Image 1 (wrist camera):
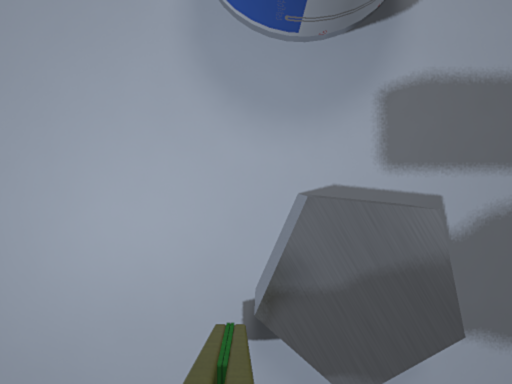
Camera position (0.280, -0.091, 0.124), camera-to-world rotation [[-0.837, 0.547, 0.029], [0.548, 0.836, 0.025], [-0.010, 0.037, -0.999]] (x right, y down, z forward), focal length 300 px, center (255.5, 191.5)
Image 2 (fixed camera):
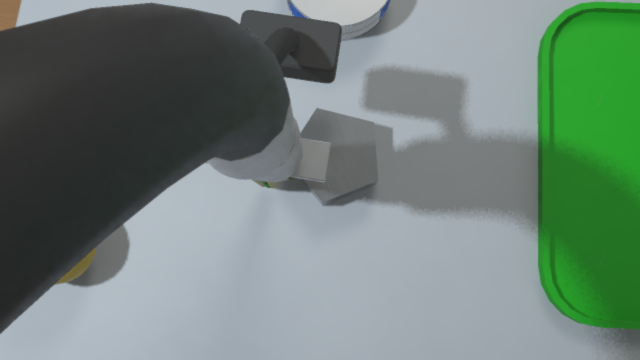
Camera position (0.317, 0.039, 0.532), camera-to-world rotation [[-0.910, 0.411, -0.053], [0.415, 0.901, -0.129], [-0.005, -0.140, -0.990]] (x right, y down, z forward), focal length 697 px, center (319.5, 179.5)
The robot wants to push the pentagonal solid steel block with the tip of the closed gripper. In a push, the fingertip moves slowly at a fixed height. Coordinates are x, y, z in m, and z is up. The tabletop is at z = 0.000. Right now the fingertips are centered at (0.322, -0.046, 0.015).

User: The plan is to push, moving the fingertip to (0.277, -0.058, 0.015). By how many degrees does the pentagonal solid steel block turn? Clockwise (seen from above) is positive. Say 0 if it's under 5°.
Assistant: 37

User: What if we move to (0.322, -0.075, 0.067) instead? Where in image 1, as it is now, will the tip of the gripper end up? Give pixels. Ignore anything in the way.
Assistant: (126, 367)
